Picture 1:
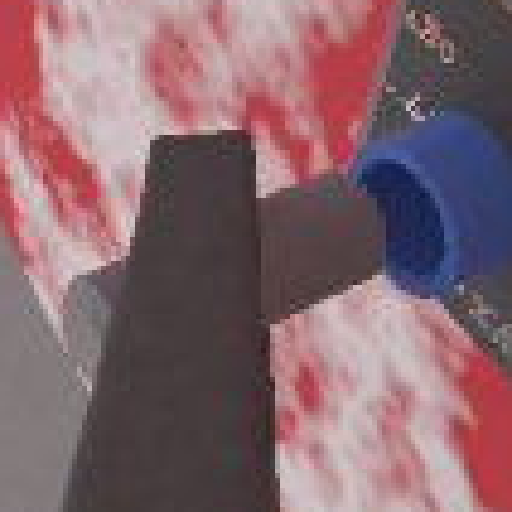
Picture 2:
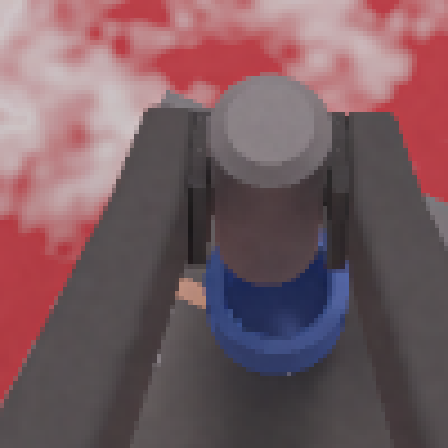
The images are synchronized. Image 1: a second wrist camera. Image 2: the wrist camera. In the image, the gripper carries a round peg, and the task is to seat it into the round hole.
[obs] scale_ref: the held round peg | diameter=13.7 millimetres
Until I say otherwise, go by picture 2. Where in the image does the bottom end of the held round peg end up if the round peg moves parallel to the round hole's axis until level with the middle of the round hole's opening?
[267, 243]
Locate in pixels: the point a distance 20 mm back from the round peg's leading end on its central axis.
[268, 184]
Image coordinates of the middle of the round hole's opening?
[276, 283]
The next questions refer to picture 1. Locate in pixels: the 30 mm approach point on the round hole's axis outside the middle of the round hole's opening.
[183, 323]
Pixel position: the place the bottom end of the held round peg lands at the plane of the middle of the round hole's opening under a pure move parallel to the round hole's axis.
[370, 214]
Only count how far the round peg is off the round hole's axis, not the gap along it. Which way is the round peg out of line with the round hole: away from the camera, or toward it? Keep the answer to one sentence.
It is out of line away from the camera.
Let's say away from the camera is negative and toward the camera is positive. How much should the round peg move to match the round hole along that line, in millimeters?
+5.2 mm
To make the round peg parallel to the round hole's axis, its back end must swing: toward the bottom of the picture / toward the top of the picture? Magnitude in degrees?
Down, 0.4°
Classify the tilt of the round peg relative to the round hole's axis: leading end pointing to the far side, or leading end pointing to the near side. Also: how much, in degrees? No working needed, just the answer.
Far side, 0.5°
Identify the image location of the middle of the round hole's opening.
[400, 221]
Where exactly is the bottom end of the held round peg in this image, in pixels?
[361, 218]
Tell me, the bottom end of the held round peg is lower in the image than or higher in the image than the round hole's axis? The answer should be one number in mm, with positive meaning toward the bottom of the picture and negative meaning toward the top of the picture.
-2.2
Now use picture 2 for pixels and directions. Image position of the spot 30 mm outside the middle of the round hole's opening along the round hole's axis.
[277, 200]
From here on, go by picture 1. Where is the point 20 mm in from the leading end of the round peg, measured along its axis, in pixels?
[222, 281]
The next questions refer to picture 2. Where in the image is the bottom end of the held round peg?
[267, 240]
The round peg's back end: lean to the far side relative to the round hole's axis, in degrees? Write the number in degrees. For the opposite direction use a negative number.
-0.2
